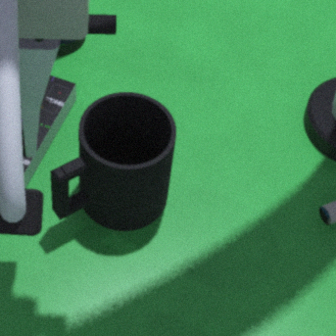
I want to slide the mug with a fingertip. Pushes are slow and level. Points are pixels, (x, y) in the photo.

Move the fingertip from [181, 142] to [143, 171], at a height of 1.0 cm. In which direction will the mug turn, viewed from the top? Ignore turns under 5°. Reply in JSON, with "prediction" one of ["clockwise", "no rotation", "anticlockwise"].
{"prediction": "no rotation"}
